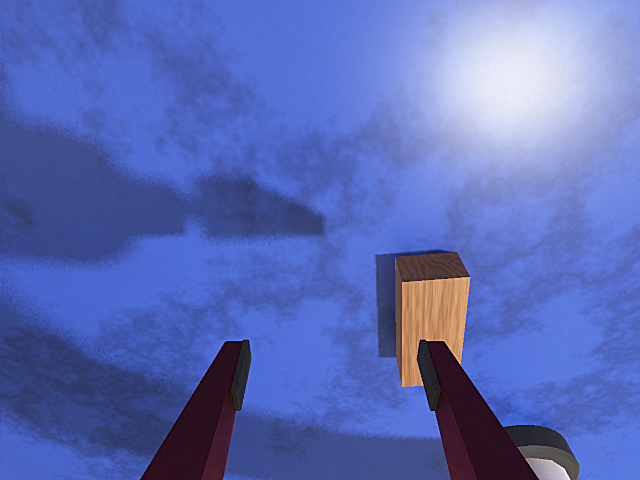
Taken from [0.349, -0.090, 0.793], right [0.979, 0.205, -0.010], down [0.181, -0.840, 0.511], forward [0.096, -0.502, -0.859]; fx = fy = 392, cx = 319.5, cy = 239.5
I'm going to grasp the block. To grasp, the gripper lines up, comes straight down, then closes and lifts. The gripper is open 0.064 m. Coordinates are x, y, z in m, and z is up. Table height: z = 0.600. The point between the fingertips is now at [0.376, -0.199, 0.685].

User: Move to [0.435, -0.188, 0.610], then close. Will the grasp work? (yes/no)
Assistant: no

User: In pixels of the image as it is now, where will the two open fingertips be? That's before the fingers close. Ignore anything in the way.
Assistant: [381, 248] and [499, 248]

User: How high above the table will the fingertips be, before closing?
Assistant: 0.010 m

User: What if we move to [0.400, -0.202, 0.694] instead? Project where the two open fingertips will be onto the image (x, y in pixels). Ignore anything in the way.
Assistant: [310, 382] and [483, 382]

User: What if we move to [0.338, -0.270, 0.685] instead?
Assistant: [150, 442] and [288, 442]

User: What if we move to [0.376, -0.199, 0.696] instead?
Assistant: [245, 373] and [424, 373]

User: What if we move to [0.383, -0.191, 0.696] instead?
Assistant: [268, 358] and [451, 358]
